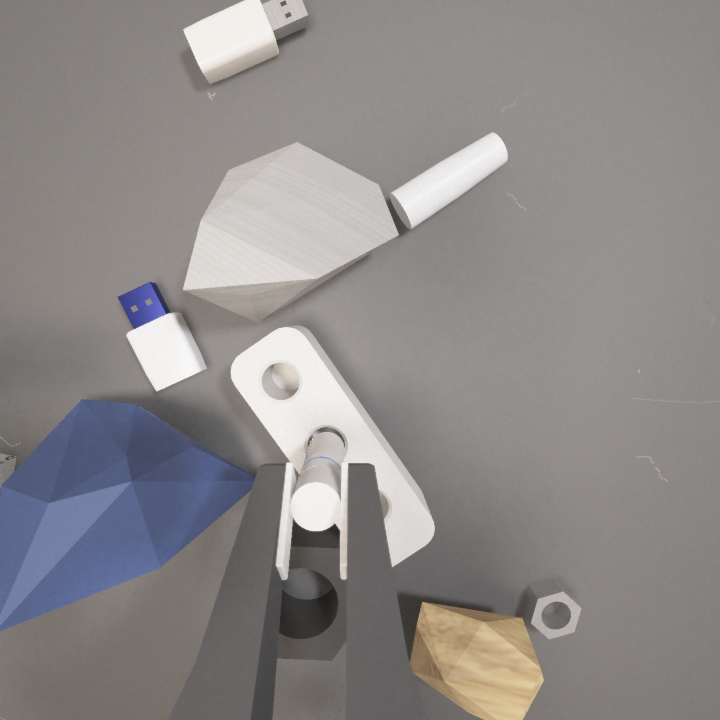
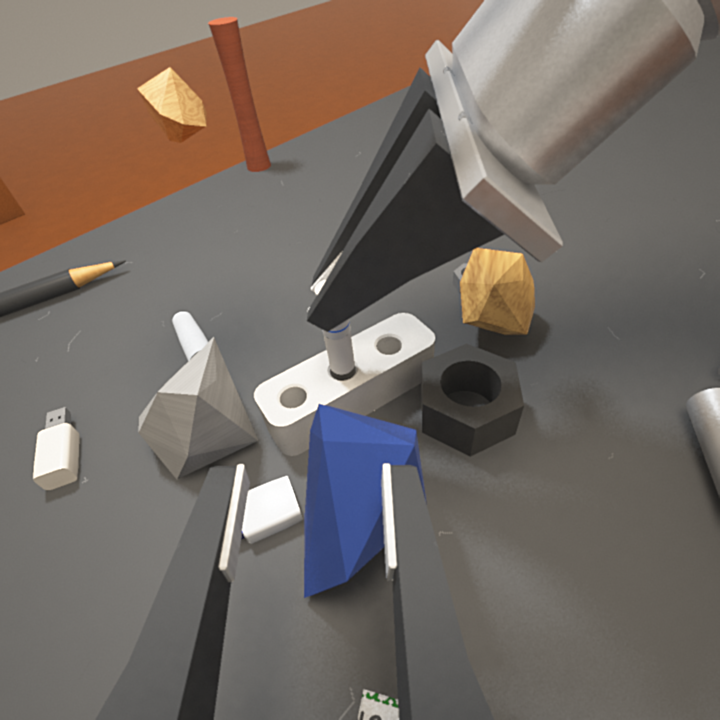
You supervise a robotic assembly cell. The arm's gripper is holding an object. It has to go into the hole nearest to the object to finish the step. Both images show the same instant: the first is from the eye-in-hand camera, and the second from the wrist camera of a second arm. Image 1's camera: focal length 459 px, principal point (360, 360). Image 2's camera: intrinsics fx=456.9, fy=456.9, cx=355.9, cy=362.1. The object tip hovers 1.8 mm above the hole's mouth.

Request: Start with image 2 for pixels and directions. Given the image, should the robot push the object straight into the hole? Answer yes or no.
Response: Yes. It's lined up and straight, so slide it straight in.
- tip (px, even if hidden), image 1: (326, 448)
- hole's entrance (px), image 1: (326, 446)
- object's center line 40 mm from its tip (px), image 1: (316, 504)
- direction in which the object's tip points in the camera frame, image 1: [-0.02, -0.11, 0.99]
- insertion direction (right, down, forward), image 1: [-0.02, -0.11, 0.99]
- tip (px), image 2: (342, 365)
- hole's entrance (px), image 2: (342, 369)
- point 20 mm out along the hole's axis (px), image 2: (337, 335)
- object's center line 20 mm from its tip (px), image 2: (336, 331)
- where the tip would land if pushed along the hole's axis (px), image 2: (343, 368)
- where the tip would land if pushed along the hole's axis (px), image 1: (327, 446)
